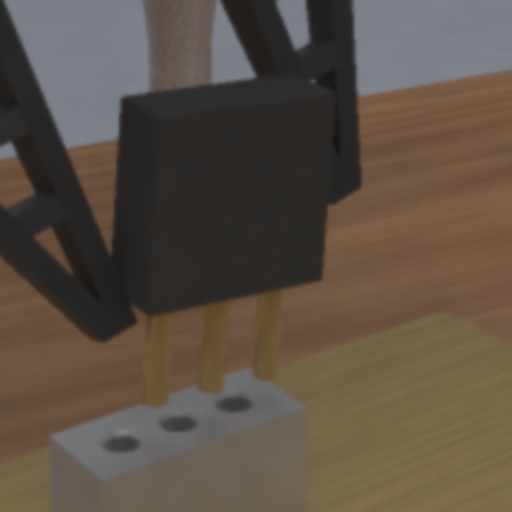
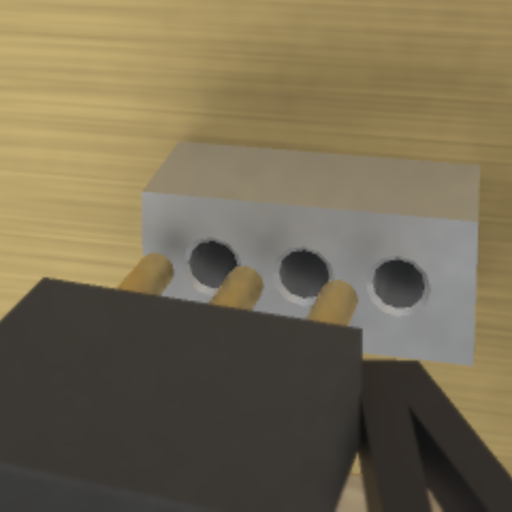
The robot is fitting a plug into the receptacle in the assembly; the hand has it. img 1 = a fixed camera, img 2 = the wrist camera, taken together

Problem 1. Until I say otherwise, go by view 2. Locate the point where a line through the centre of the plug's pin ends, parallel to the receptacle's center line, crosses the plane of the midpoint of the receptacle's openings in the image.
(252, 269)
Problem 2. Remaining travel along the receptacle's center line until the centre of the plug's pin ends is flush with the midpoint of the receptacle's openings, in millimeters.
3.0 mm
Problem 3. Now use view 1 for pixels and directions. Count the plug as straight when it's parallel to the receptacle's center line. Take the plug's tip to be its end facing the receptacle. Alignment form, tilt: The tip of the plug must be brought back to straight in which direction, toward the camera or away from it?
The tip must be brought back 3.6° away from the camera.
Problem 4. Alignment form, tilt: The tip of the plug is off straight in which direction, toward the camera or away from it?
The tip is off straight by 3.6° toward the camera.
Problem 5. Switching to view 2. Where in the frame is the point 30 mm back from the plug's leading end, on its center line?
(114, 481)
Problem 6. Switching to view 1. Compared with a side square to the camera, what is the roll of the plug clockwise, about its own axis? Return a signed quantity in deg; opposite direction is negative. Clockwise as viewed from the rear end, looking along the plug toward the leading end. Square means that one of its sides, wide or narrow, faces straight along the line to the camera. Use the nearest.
-34.6
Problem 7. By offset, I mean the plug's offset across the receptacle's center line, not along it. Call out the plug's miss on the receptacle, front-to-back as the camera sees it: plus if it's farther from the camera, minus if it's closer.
+2.2 mm
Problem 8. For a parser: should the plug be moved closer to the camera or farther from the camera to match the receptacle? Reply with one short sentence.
It should be moved closer to the camera.
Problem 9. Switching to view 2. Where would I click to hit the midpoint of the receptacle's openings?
(303, 276)
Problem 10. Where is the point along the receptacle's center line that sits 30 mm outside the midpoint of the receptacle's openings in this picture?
(236, 469)
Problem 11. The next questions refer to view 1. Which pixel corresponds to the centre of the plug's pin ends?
(210, 388)
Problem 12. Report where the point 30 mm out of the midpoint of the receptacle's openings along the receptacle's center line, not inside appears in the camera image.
(175, 189)
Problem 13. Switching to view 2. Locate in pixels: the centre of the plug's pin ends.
(245, 283)
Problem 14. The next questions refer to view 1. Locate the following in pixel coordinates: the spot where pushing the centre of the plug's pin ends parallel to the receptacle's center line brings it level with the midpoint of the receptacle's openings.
(210, 410)
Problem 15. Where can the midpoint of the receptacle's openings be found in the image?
(179, 421)
